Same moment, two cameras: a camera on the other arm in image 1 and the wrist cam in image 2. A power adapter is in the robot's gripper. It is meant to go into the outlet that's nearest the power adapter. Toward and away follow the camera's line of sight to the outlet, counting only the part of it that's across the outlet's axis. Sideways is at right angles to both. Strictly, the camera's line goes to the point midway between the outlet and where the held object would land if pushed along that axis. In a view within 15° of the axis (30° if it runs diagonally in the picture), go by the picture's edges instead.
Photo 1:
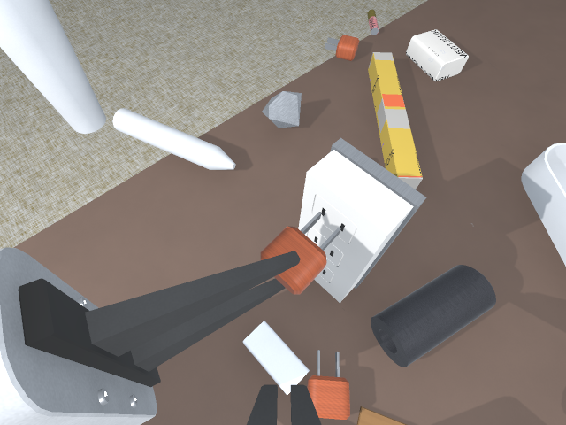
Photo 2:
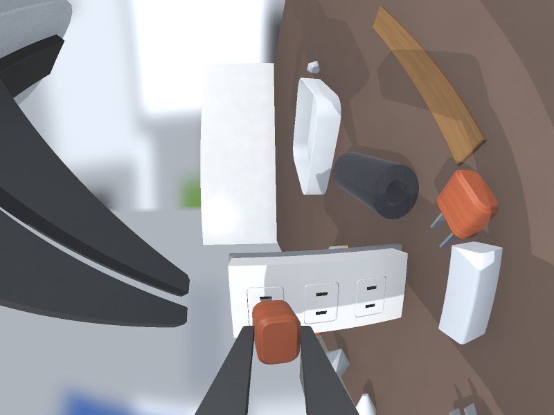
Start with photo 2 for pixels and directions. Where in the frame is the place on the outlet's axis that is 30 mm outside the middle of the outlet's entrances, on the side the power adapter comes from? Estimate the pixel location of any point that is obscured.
[269, 333]

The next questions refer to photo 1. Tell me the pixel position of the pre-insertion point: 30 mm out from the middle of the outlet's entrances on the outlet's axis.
[292, 258]

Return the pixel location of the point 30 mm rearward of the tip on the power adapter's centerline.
[289, 263]

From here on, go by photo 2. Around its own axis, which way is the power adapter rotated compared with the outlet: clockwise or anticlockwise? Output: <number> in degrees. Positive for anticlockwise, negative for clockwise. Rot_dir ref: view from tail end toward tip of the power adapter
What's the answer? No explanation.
-1

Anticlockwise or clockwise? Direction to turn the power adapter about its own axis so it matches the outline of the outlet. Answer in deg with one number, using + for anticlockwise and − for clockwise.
+1

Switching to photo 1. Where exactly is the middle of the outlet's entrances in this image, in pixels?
[332, 219]

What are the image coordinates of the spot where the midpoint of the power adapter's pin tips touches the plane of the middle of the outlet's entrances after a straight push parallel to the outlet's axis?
[332, 219]

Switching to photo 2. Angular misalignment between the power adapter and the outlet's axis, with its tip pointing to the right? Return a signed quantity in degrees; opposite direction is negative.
-6

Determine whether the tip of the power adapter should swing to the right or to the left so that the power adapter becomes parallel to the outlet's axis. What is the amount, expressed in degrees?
right, 6°

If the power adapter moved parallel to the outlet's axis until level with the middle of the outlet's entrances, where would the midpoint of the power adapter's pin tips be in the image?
[266, 308]

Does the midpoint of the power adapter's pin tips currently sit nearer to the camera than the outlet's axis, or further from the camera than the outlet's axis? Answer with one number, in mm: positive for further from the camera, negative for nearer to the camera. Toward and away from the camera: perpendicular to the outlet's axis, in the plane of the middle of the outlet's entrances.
+0.1

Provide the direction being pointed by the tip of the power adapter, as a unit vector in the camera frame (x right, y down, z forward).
[-0.20, 0.00, 0.98]

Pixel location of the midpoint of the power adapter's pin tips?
[266, 309]

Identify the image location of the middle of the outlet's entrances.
[266, 307]

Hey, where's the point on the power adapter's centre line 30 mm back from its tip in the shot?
[276, 334]

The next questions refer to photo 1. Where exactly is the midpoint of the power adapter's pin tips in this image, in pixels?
[329, 222]
